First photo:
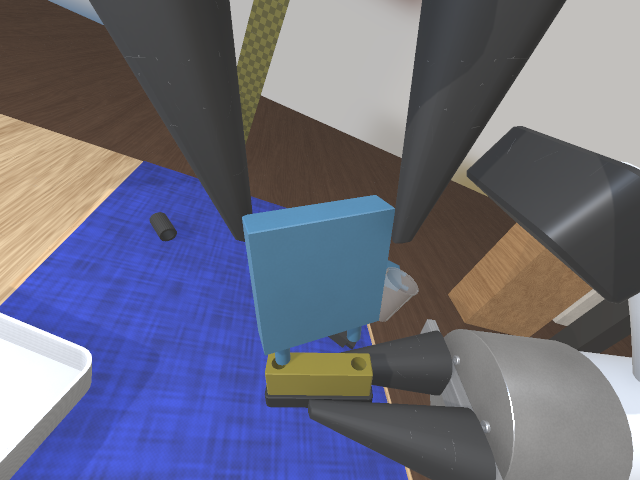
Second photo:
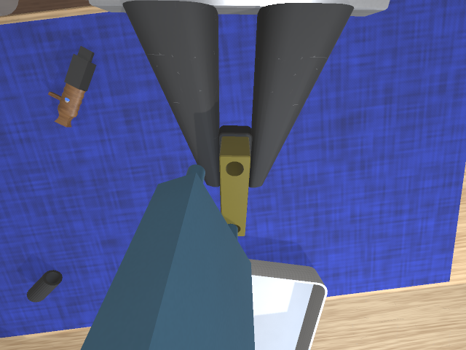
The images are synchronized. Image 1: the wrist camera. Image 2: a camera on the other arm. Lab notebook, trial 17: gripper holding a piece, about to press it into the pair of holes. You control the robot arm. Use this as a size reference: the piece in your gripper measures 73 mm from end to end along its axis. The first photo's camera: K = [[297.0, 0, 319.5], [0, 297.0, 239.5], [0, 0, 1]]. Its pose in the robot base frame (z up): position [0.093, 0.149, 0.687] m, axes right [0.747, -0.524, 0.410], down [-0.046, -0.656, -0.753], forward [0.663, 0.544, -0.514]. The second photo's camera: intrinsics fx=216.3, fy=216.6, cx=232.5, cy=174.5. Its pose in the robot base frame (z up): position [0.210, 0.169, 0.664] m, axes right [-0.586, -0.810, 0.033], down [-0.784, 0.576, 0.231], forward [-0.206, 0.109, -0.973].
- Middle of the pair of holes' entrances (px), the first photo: (318, 363)
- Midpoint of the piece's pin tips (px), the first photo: (319, 348)
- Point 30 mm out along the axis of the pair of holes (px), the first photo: (319, 316)
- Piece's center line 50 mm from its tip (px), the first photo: (320, 263)
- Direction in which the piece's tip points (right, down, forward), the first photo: [0.00, 0.86, 0.51]
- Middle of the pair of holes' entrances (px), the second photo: (233, 202)
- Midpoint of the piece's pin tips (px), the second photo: (215, 202)
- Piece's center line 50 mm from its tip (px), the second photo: (198, 339)
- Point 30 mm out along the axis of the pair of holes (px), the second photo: (232, 266)
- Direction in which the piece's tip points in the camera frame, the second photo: [0.02, -0.61, 0.80]
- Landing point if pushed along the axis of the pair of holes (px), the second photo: (215, 201)
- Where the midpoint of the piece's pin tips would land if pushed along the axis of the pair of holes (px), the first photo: (319, 348)
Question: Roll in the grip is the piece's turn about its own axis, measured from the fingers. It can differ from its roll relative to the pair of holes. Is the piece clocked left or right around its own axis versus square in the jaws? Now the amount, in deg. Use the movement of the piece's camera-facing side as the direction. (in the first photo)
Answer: Right, 22°
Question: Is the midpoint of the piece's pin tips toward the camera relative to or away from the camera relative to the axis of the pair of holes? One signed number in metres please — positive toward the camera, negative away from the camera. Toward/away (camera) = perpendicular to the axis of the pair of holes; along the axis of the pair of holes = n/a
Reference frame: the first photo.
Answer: -0.0081
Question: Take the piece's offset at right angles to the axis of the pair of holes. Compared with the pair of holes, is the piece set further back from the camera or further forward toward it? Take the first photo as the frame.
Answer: Further back
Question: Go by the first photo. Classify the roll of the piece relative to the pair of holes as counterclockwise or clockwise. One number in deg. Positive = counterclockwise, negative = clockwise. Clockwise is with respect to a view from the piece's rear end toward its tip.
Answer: 22
